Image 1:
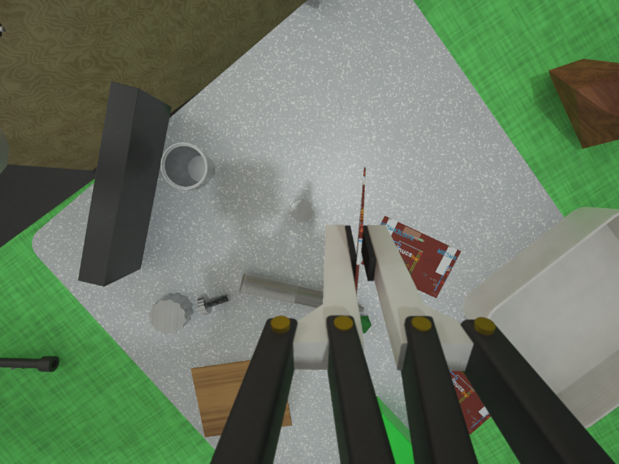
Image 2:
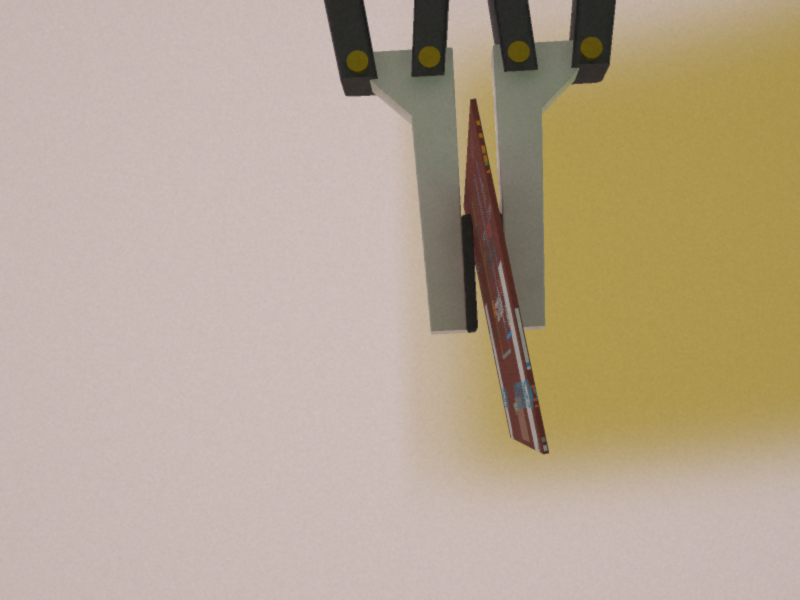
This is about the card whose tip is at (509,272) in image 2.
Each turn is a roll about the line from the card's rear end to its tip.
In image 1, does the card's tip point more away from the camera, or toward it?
away

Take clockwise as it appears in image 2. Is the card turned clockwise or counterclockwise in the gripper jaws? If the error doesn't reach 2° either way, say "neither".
counterclockwise

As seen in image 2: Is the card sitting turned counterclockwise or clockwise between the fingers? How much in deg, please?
counterclockwise, 8°

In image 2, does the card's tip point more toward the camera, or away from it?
toward

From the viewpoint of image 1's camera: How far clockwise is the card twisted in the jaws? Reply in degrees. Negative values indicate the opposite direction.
+8

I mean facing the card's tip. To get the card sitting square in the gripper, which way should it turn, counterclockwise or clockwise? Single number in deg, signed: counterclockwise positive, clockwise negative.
-8
